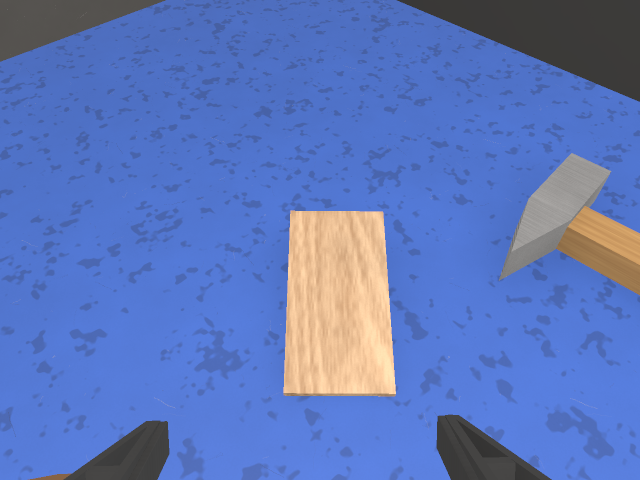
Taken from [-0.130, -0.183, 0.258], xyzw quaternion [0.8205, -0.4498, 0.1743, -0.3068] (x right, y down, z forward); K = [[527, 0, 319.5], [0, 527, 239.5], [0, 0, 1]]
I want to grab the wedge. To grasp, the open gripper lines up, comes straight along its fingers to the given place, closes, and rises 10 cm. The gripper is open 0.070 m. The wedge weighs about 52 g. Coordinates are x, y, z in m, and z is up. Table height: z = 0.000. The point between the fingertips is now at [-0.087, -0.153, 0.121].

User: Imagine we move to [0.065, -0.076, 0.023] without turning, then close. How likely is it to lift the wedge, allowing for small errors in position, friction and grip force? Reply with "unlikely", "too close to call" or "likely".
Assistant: too close to call
